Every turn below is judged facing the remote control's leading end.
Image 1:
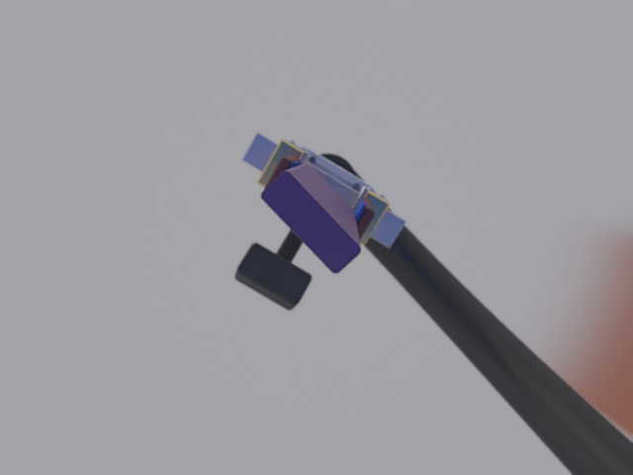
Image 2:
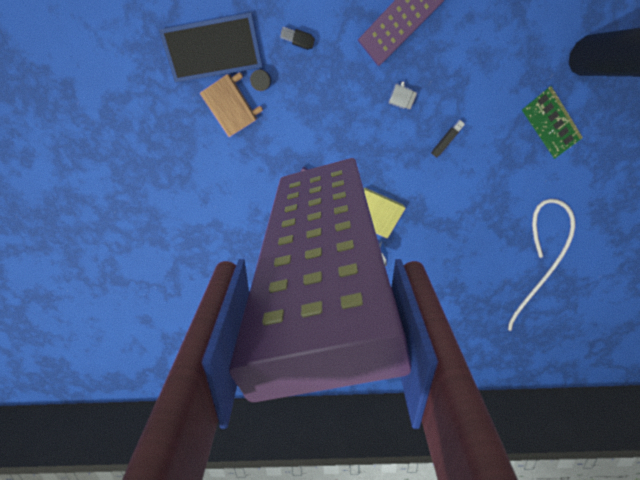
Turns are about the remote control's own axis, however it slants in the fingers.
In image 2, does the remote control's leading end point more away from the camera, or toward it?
away
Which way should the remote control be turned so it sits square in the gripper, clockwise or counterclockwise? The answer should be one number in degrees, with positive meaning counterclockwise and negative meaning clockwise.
16
